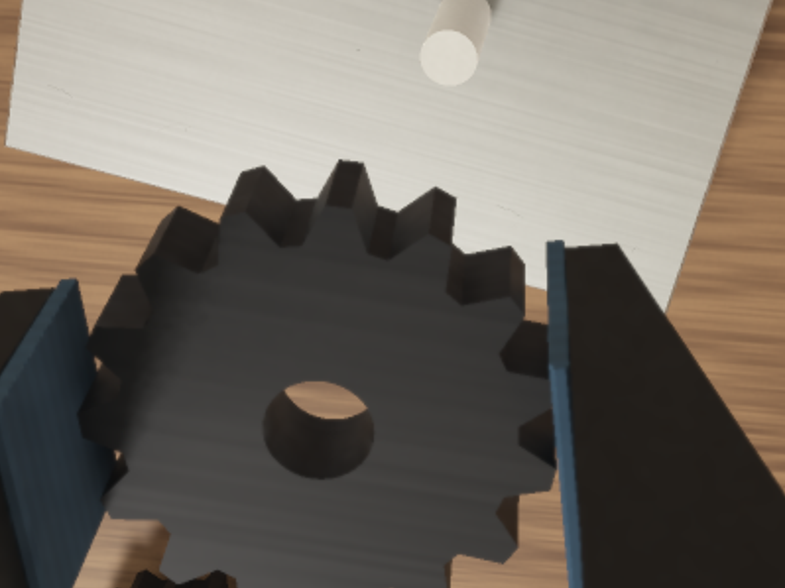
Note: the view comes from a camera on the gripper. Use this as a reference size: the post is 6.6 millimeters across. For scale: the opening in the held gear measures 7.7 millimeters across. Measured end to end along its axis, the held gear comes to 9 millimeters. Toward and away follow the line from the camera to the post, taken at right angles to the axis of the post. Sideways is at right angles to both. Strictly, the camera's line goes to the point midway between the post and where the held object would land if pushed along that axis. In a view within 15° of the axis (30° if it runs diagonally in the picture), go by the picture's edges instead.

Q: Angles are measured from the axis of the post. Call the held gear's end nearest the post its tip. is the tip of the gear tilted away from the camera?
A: yes

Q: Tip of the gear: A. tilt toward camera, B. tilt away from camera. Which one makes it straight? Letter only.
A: A

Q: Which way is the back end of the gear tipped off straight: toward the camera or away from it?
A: The back end is tipped toward the camera.

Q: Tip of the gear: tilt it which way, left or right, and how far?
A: 3.4° to the right

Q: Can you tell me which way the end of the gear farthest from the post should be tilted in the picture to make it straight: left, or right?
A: Left

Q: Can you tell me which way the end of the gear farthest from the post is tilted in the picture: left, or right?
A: Right
